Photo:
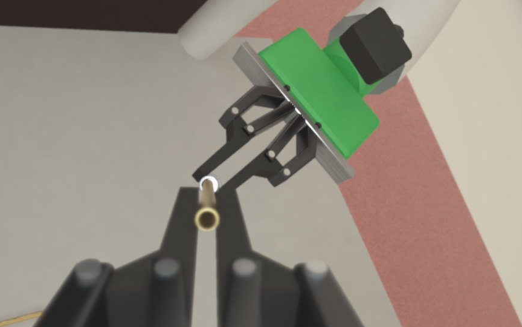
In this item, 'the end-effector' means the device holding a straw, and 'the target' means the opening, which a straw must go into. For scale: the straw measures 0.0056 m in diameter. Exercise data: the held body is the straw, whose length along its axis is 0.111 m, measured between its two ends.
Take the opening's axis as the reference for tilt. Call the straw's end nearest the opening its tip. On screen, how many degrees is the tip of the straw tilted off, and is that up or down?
5°, up
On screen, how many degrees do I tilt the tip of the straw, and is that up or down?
5°, down
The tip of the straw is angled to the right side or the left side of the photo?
It is angled to the left side.
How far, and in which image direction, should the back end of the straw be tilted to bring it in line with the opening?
2° to the left
